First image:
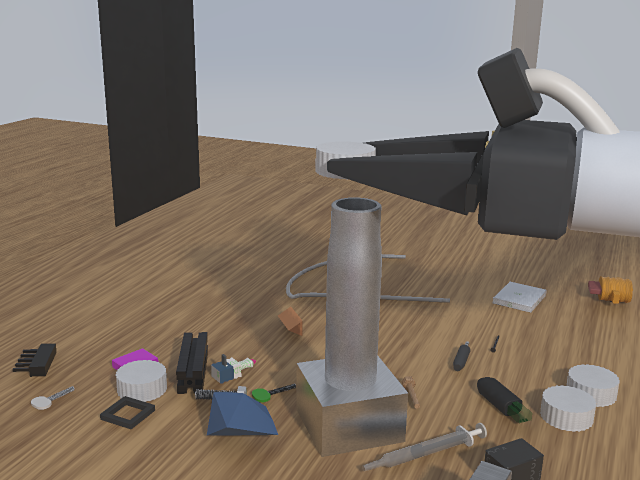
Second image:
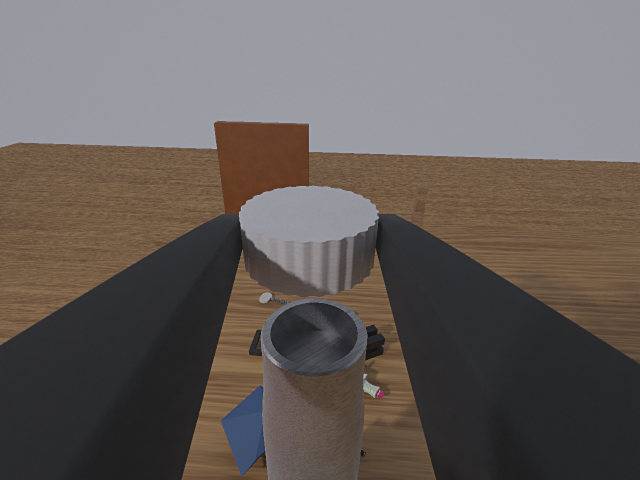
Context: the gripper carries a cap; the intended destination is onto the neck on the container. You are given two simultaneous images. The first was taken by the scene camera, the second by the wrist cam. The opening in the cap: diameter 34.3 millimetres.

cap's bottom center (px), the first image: (345, 171)
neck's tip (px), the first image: (356, 204)
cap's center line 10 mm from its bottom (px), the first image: (345, 156)
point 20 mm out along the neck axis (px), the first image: (357, 175)
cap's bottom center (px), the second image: (309, 257)
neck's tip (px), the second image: (314, 330)
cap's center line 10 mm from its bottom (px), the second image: (309, 227)
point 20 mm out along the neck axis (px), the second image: (314, 278)
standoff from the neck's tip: 22.1 mm
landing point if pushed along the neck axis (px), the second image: (309, 313)
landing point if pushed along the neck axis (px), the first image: (344, 203)
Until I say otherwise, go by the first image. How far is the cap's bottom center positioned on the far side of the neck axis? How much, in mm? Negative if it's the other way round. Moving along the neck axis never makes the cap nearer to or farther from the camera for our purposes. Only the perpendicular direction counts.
+0.7
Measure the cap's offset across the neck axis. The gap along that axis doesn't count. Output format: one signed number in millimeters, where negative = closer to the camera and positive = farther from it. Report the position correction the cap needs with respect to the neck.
-0.7
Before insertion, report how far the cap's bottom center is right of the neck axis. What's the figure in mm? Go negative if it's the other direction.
-8.2
